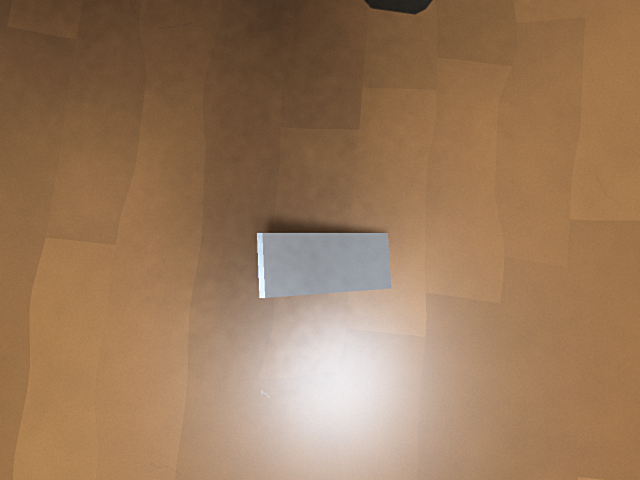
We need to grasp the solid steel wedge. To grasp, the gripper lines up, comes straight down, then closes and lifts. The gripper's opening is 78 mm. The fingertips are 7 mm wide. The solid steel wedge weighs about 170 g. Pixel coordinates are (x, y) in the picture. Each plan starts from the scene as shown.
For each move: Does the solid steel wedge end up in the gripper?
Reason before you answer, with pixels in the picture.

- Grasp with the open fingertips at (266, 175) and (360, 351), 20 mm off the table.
Way in: clear.
The fingers overlap it by 4 mm from their tips.
They meet a corner or a slope.
That's too steep for friction to hold.
Answer: No.

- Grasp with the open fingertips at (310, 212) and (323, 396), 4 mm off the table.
Way in: clear.
The fingers overlap it by 18 mm from their tips.
Width at the pads: 23 mm
Once gripped, the pads press on it head-on.
Weight: about 170 g
Center of mass: (311, 264), 1 mm horizontally from the middle of where it's gripped
The pads can hold that.
Answer: Yes.

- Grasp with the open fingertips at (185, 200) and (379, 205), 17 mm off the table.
Way in: clear.
Between the pads: nothing. They close 8 mm to the side of it.
Answer: No.

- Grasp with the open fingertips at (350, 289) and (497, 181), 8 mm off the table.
Way in: a finger hits the solid steel wedge at (337, 292).
Answer: No.

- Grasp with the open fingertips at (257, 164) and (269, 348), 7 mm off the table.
Way in: clear.
The fingers overlap it by 23 mm from their tips.
Width at the pads: 24 mm
Once gripped, the pads press on it head-on.
Weight: about 170 g
Center of mass: (311, 264), 19 mm horizontally from the middle of where it's gripped
The pads can hold that.
Answer: Yes.

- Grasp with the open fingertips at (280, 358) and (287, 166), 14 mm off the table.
Way in: clear.
The fingers overlap it by 15 mm from their tips.
Width at the pads: 23 mm
Once gripped, the pads press on it head-on.
Weight: about 170 g
Center of mass: (311, 264), 11 mm horizontally from the middle of where it's gripped
The pads can hold that.
Answer: Yes.

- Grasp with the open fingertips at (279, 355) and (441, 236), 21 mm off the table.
Way in: clear.
Between the pads: nothing. They close 9 mm short of it.
Answer: No.
